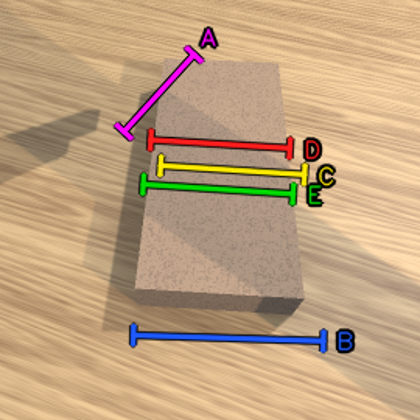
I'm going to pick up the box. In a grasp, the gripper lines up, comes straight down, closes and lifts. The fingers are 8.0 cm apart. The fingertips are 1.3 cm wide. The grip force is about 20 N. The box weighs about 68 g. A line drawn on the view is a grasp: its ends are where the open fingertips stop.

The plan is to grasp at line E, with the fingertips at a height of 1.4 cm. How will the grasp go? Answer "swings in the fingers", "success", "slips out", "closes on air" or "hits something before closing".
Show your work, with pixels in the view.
Open fingertips: (143, 184) and (293, 194)
Way in: clear.
The fingers overlap it by 1.1 cm from their tips.
Width at the pads: 7.2 cm
Once gripped, the pads press on it head-on.
Weight: about 68 g
Center of mass: (218, 167), 1.5 cm horizontally from the middle of where it's gripped
The pads can hold that.
Answer: success
